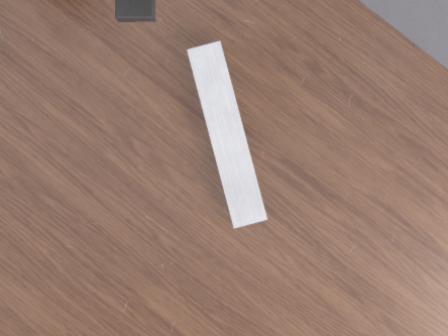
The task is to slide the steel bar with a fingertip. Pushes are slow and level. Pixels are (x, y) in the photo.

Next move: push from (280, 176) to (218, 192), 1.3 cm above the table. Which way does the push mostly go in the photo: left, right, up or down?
left

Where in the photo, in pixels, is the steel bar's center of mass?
(227, 134)

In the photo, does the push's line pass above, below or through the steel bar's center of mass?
Below it

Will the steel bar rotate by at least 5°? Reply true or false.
true
